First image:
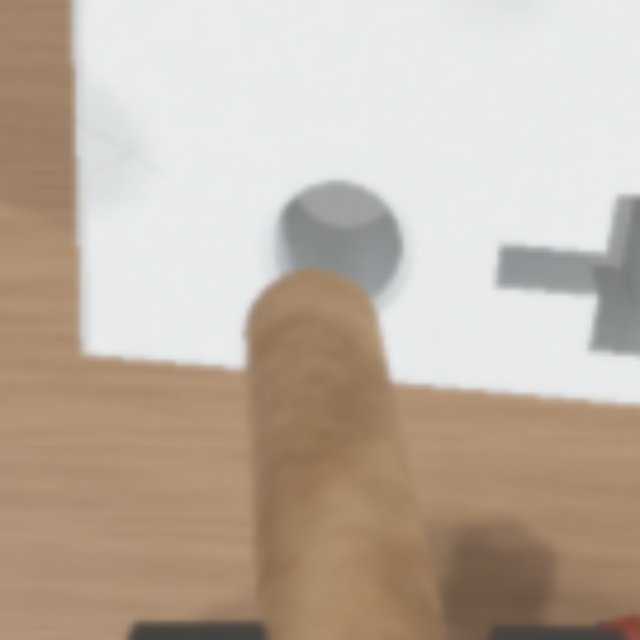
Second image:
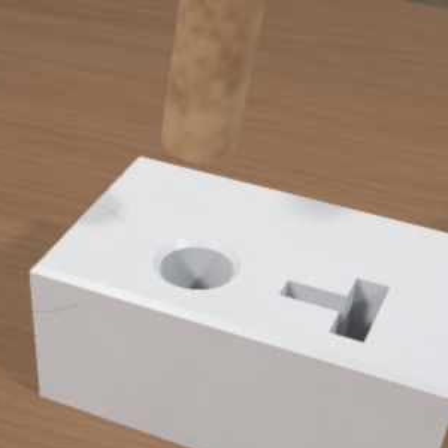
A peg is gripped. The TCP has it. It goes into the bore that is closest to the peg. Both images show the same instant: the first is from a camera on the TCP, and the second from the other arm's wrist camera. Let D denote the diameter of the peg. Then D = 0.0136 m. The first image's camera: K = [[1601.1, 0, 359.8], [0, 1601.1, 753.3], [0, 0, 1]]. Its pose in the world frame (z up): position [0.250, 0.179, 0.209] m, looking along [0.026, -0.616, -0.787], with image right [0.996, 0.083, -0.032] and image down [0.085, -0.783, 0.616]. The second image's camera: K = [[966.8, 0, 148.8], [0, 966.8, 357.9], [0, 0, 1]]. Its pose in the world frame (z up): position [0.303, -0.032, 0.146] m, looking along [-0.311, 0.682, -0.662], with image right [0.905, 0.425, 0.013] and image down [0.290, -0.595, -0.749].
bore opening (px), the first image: [336, 250]
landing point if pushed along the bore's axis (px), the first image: [325, 241]
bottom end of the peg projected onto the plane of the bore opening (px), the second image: [192, 258]
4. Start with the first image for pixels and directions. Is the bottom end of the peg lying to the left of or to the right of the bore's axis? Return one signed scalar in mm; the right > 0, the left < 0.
-1
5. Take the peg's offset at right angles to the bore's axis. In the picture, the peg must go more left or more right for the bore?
More right
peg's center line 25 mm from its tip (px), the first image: [328, 459]
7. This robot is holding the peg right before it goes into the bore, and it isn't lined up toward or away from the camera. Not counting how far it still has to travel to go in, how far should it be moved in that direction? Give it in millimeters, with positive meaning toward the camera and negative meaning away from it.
-1 mm
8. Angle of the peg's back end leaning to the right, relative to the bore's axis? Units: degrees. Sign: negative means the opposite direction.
6
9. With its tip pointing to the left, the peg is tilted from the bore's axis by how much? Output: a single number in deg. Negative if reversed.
6
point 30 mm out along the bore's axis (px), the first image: [323, 365]
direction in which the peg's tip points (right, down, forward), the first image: [-0.08, -0.63, 0.77]
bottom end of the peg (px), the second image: [198, 142]
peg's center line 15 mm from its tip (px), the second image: [211, 65]
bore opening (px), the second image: [197, 262]
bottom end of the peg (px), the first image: [312, 335]
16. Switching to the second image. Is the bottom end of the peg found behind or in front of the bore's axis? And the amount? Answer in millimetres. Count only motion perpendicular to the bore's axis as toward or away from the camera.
1 mm behind
